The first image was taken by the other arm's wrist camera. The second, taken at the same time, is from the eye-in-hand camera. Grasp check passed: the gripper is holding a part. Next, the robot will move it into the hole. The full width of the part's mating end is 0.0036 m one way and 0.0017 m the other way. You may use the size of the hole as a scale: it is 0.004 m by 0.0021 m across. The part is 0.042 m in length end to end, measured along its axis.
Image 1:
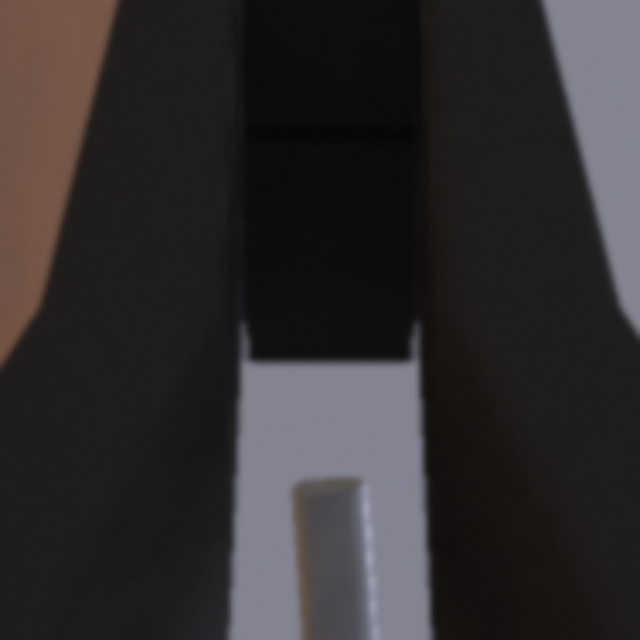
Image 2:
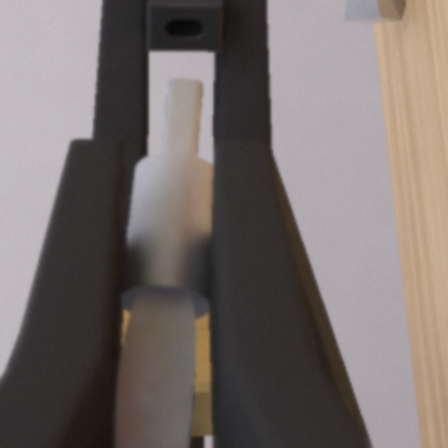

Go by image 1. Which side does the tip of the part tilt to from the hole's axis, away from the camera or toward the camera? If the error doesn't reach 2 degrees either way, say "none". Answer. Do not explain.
Away

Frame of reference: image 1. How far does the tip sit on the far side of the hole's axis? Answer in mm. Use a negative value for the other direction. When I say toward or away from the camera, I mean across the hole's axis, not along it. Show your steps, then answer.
Image 1: tip at [328, 485], hole at [330, 330]
Image 2: tip at [185, 84], hole at [184, 29]
Let g be the gap along the axis, d the offset away from image 1's camera, and s the offset to the right in image 1
s ≈ -0.1 mm
In image 1 it looks 7.3 mm out along the axis: 0.81 g - 0.59 d = 7.3
In image 2 it looks 5.5 mm out along the axis: 0.49 g - 0.87 d - 0.02 s = 5.5
Solving: g = 7.5 mm, d = -2.1 mm
=> -2.1

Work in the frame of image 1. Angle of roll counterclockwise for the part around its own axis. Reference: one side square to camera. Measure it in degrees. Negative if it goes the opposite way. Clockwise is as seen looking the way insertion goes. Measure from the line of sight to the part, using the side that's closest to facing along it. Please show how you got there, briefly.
Across its tip, its midline runs from [291, 487] to [364, 482]
Square to the camera, that would run from [291, 488] to [364, 482]
So it's rolled about 2° counterclockwise
=> 2
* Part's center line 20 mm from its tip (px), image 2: [169, 249]
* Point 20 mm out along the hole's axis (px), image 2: [185, 138]
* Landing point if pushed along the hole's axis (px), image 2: [185, 45]
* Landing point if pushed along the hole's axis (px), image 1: [328, 356]
